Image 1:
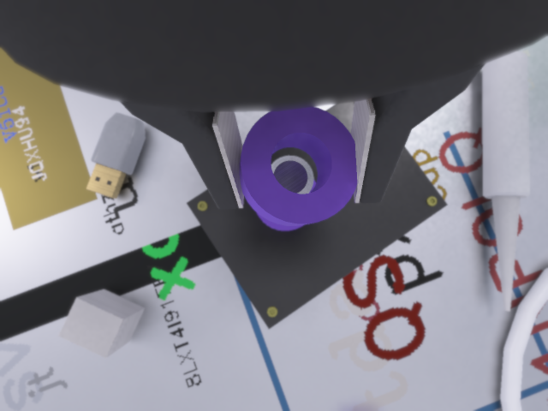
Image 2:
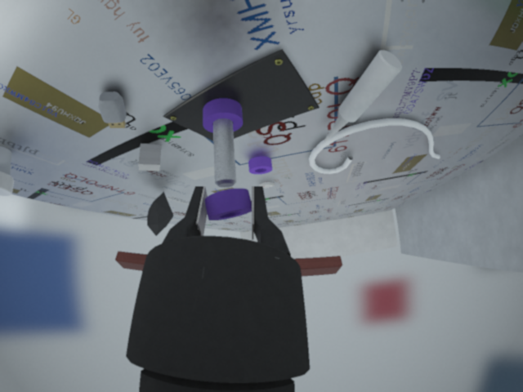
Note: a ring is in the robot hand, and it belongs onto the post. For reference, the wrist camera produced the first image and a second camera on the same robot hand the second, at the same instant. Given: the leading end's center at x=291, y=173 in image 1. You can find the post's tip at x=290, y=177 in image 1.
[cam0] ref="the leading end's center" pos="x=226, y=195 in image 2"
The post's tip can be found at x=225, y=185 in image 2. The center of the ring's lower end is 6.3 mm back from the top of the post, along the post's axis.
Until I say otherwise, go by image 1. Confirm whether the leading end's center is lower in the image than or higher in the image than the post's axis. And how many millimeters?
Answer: Lower, 0.1 mm
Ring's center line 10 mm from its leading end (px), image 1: x=300, y=164
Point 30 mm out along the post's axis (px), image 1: x=297, y=147
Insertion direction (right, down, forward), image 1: [0.01, 0.10, 1.00]
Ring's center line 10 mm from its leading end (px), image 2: x=230, y=211
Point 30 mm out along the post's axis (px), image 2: x=229, y=235
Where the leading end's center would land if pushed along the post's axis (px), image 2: x=225, y=185
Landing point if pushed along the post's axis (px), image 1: x=290, y=177
